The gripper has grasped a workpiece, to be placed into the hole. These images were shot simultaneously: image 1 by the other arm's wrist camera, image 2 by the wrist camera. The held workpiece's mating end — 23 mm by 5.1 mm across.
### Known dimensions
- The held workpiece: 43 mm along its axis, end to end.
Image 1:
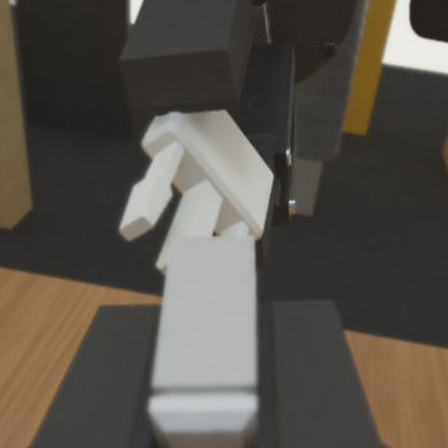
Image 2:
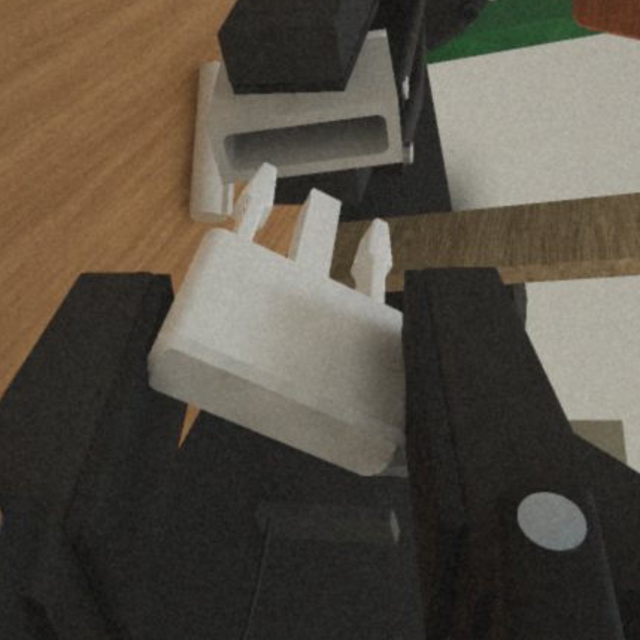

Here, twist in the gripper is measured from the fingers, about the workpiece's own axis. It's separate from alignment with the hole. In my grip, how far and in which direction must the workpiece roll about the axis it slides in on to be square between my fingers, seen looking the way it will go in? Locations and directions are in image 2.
28.1° counterclockwise
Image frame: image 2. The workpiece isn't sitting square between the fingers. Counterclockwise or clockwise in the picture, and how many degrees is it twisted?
Clockwise, 28.1°
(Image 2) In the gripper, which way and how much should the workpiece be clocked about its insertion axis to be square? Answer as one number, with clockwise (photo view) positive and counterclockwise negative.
-28.1°
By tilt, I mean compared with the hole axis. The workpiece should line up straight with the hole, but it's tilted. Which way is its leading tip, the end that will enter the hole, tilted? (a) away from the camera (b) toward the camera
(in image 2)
a
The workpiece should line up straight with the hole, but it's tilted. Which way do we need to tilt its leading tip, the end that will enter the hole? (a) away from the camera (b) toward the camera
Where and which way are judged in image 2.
b
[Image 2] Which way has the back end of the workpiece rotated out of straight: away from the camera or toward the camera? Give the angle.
Toward the camera, 6.6°
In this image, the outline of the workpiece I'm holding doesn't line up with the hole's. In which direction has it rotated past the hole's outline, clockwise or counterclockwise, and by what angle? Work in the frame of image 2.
Clockwise, 34.8°.
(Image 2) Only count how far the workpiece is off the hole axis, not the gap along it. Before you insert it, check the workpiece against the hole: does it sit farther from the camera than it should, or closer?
Farther
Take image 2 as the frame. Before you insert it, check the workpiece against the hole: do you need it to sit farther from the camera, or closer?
Closer
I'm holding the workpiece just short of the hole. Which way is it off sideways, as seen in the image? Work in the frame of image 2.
Right.
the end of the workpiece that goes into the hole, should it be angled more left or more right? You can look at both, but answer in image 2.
left
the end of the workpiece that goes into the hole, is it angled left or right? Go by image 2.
right
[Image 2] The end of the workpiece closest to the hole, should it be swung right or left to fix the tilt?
It should be swung left.
